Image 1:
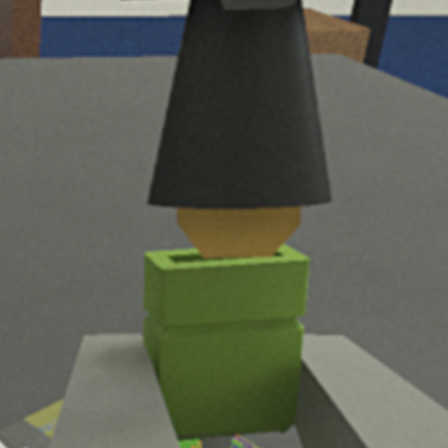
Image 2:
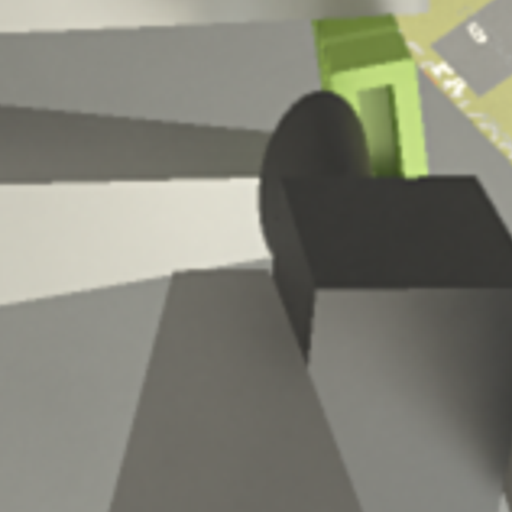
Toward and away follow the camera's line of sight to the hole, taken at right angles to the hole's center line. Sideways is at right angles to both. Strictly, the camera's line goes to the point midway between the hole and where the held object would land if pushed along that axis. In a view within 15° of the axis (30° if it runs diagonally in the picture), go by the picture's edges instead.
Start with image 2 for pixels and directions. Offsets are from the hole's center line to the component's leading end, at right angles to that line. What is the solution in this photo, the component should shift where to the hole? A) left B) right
B
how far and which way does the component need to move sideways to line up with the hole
7.8 mm right
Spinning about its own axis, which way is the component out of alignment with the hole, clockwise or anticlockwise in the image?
It's out clockwise.
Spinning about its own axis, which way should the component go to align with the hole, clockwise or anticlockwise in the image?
It should go anticlockwise.
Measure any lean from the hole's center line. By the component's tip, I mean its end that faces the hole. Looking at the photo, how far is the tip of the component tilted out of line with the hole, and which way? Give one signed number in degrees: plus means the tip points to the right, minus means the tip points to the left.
-4°
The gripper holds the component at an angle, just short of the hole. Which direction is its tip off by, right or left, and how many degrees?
Left, 4 degrees
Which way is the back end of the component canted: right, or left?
It's canted right.
